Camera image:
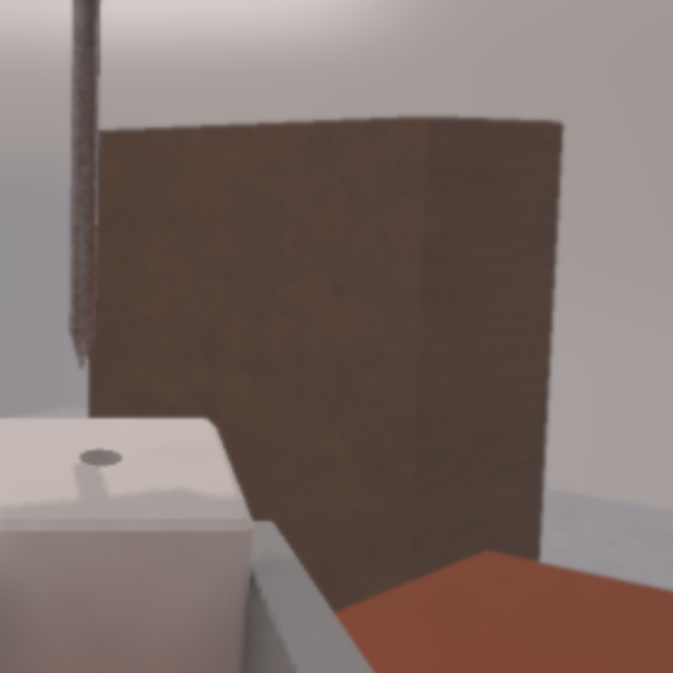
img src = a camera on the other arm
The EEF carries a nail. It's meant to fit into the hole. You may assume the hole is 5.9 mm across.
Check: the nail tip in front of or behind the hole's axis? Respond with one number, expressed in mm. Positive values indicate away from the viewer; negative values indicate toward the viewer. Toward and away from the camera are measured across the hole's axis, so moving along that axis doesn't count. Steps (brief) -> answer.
Tip at (81, 368), hole at (100, 457)
Gap along the axis ≈ 11.9 mm
Pushed straight in, it lands at (80, 451)
Its miss has a component of 6.1 px away from the viewer
Scale that way ≈ 2.75 px/mm
Offset = 6.1 / 2.75 = 2.2 mm
Answer: 2.2
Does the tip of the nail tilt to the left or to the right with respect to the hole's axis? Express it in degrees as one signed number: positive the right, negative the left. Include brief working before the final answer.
Tip at (81, 368)
30 mm back along its center line: (84, 143)
If it were straight, that would be at (85, 143)
The difference has a component of 0.6 px to the left
At about 7.89 px/mm, that's 0.6 / 7.89 = 0.1 mm
Its rear end leans asin(0.1 / 30) = 0° that way
Answer: 0
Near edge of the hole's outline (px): (100, 465)
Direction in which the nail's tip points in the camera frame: [0.00, 0.95, 0.32]
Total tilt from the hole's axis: 1°
